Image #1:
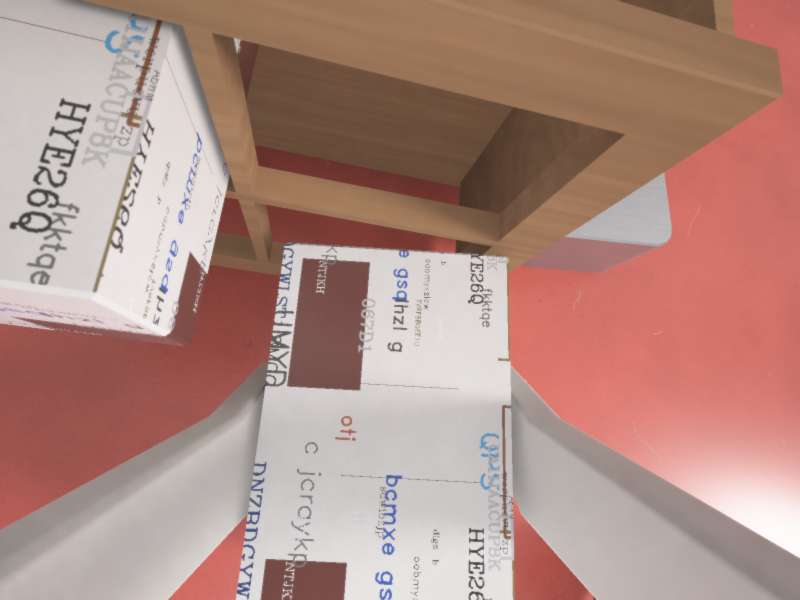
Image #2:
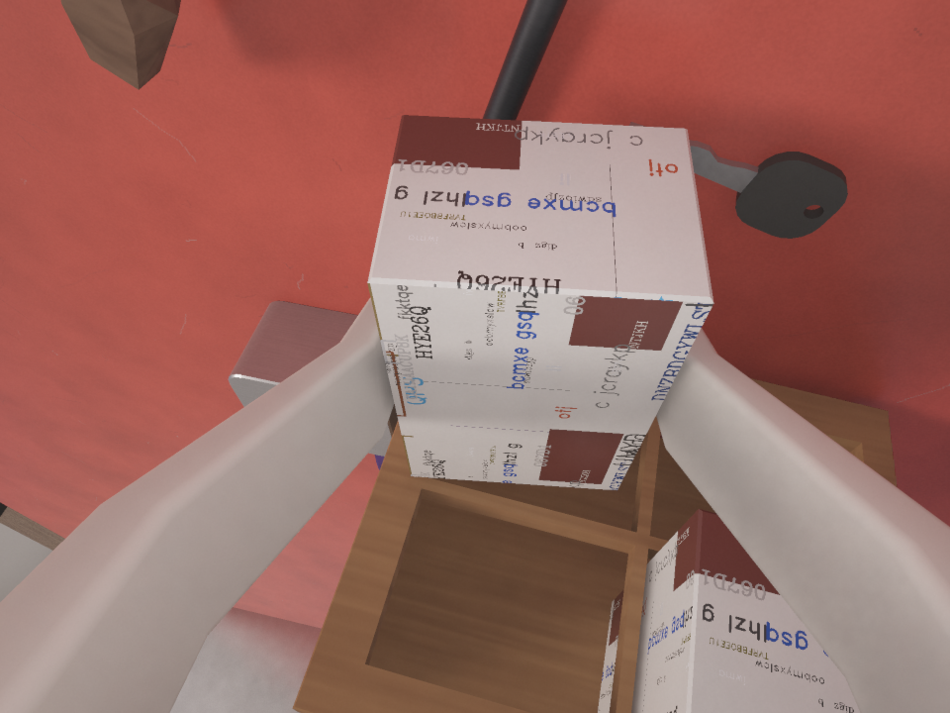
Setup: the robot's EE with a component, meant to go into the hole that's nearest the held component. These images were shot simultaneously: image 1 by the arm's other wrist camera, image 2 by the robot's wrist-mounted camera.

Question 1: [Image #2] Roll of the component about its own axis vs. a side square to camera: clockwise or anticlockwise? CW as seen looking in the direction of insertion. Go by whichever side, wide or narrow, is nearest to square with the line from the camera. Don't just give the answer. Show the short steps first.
Across its tip, its midline runs from [422, 408] to [611, 421]
Square to the camera, that would run from [423, 403] to [611, 426]
So it's rolled about 4° anticlockwise
Answer: Anticlockwise
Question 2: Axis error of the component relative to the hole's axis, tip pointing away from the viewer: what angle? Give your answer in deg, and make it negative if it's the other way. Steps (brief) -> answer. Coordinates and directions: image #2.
Tip at [516, 414]
50 mm back along its center line: [528, 308]
If it were straight, that would be at [540, 303]
The difference has a component of 8.1 px toward the viewer
At about 3.66 px/mm, that's 8.1 / 3.66 = 2.2 mm
Its rear end leans asin(2.2 / 50) = 3° that way, so its tip points away from the viewer
Answer: 3
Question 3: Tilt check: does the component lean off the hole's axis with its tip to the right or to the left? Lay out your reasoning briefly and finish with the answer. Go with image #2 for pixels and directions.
Tip at [516, 414]
50 mm back along its center line: [528, 308]
If it were straight, that would be at [540, 303]
The difference has a component of 10.0 px to the left
At about 4.68 px/mm, that's 10.0 / 4.68 = 2.1 mm
Its rear end leans asin(2.1 / 50) = 2° that way, so its tip points to the right
Answer: Right
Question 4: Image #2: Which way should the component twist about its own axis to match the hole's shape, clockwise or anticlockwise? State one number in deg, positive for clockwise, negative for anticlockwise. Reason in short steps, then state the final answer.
Across its tip, its midline runs from [422, 408] to [611, 421]
Matched to the hole, that would run from [425, 394] to [610, 436]
So it's rolled about 10° anticlockwise
Answer: 10
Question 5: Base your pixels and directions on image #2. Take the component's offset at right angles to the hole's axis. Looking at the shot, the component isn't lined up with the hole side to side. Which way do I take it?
Right
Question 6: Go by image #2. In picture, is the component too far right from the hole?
No
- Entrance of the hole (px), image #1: [366, 255]
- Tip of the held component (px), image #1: [395, 276]
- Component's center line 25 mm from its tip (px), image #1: [390, 363]
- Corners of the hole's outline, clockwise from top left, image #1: [254, 202], [492, 246], [440, 290], [268, 262]
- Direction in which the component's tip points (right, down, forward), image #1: [0.05, -0.96, 0.29]
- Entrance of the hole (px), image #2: [545, 432]
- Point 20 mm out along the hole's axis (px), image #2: [556, 396]
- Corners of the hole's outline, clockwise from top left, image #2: [466, 347], [653, 392], [636, 532], [425, 476]
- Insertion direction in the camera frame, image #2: [-0.06, 0.56, 0.83]
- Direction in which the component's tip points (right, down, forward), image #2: [0.00, 0.53, 0.85]
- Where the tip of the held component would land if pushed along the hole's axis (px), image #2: [514, 422]
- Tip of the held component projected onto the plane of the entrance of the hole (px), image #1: [396, 261]
